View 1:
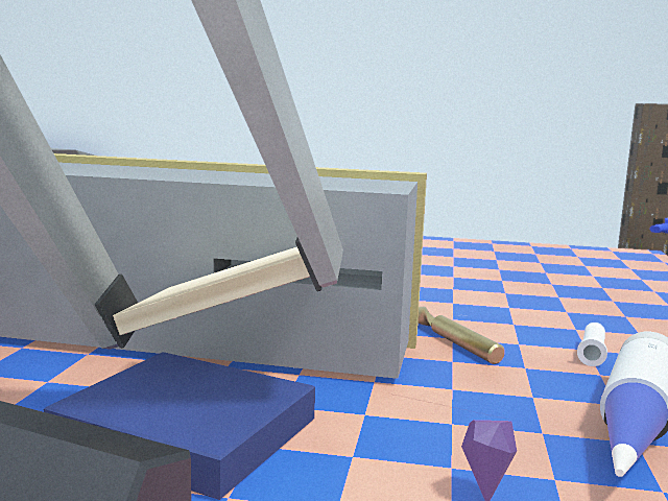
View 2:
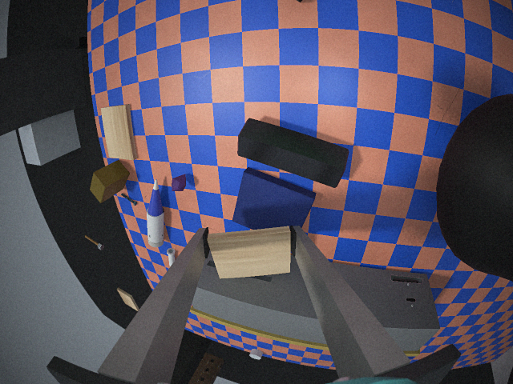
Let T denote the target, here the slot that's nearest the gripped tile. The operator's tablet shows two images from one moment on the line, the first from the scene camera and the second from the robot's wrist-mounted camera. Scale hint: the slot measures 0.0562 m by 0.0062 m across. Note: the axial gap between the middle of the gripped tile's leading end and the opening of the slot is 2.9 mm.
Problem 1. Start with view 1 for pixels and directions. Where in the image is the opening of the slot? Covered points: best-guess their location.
x=295, y=273
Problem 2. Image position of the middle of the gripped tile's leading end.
x=251, y=270
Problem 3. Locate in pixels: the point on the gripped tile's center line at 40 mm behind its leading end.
x=215, y=293
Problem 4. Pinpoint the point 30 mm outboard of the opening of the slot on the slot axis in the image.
x=270, y=298
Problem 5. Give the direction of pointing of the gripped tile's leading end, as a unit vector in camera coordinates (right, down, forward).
[0.12, -0.12, 0.99]
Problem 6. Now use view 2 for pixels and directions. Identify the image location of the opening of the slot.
x=238, y=271
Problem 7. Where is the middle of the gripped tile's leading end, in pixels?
x=254, y=273
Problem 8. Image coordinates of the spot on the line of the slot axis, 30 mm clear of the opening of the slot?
x=236, y=243
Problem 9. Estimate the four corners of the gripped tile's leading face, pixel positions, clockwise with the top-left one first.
x=220, y=273, x=289, y=267, x=290, y=272, x=219, y=278
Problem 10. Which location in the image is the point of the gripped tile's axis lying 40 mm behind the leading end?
x=248, y=237
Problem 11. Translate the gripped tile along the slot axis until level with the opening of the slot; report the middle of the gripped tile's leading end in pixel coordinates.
x=254, y=275
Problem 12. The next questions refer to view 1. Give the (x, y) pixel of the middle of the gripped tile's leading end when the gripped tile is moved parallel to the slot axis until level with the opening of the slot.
x=253, y=268
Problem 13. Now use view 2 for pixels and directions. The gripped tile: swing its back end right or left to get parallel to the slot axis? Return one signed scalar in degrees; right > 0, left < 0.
5
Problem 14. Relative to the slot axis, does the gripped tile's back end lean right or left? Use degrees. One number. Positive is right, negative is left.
-5
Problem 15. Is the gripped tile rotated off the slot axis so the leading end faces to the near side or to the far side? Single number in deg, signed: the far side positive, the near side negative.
3
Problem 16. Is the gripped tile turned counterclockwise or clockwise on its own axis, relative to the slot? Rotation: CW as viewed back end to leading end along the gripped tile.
counterclockwise
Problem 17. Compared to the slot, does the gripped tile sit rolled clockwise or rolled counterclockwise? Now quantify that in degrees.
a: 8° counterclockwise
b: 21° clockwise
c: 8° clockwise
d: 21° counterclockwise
d
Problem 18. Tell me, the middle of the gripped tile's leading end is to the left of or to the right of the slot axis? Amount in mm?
right, 12.9 mm
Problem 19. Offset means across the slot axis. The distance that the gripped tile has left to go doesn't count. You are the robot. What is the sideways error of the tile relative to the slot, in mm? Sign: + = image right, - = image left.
+12.9 mm
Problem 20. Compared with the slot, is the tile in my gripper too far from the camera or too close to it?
It's too close to the camera.
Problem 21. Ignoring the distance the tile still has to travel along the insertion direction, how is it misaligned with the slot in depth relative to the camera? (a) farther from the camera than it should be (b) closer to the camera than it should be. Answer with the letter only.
b
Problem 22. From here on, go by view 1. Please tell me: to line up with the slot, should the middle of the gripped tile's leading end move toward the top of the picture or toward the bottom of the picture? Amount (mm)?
down, 1.1 mm
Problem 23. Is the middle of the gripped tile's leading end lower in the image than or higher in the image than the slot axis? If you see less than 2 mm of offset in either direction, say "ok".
ok
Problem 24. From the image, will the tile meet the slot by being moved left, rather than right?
No
